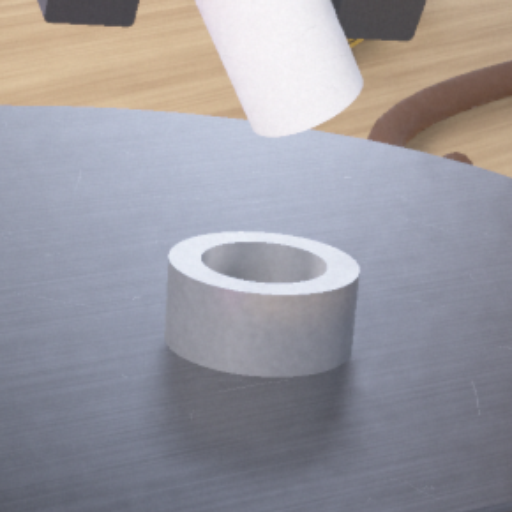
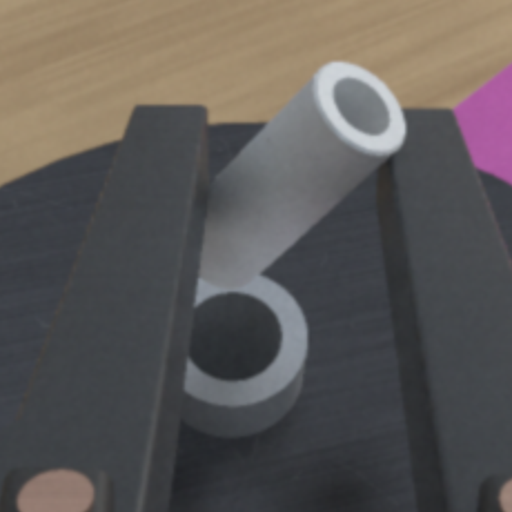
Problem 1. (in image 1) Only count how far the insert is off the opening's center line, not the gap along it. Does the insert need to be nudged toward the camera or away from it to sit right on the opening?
Away from it
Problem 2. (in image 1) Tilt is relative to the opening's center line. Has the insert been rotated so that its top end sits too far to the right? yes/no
no
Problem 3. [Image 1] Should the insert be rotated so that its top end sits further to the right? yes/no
yes
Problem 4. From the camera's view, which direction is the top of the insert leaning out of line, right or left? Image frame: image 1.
Left
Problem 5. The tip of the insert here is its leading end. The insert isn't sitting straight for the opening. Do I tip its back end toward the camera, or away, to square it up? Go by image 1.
Away
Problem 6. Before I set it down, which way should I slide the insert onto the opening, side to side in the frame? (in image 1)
Left
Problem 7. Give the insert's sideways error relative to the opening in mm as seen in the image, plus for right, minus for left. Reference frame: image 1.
+3 mm
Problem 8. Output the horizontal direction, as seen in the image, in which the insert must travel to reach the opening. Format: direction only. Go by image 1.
left
